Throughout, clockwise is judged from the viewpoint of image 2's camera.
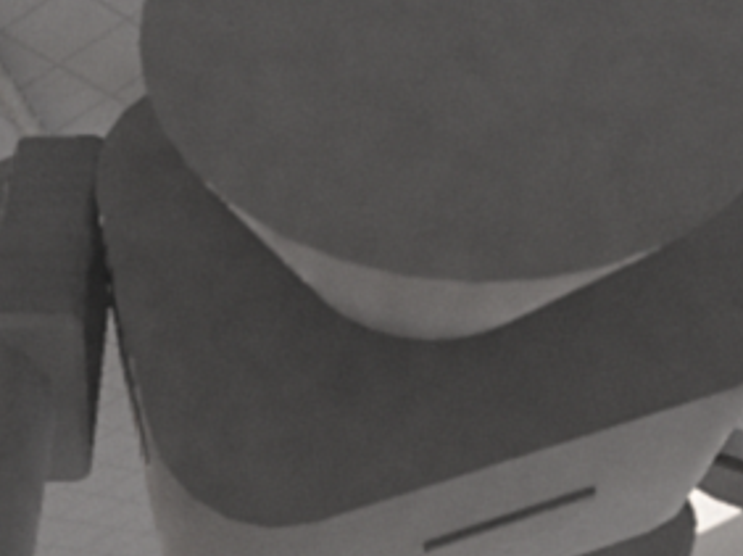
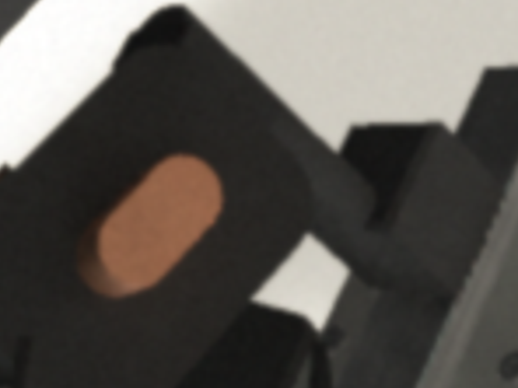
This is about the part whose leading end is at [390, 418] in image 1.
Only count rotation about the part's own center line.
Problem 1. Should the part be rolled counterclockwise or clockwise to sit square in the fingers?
Counterclockwise

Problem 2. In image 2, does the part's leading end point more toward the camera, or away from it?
Toward
